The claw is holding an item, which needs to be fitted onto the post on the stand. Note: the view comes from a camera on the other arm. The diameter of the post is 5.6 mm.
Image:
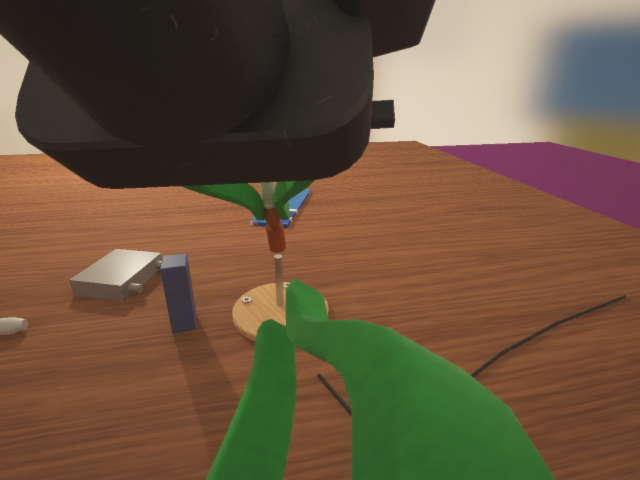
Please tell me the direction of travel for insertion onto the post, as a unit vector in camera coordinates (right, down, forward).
[-0.01, 0.91, 0.40]
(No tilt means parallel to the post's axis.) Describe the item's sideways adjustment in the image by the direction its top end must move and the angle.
Right, 5°
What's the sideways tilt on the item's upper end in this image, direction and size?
Left, 5°
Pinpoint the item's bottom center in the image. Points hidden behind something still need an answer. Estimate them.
(278, 247)
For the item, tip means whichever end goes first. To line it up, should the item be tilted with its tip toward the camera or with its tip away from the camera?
Tilt it 12° with its tip toward the camera.
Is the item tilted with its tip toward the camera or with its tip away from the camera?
It's tilted 12° with its tip away from the camera.
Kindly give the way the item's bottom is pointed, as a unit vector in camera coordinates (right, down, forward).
[0.06, 0.80, 0.60]
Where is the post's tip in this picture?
(278, 256)
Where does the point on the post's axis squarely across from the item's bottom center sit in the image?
(277, 245)
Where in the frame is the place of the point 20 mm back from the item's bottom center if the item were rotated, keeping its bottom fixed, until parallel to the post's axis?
(276, 219)
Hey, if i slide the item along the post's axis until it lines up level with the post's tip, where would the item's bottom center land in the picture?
(278, 258)
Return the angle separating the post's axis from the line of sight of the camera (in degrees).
62
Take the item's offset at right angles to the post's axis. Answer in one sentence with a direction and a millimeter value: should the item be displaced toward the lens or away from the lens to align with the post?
It should be displaced 3.3 mm away from the lens.
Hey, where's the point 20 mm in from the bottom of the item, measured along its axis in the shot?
(273, 223)
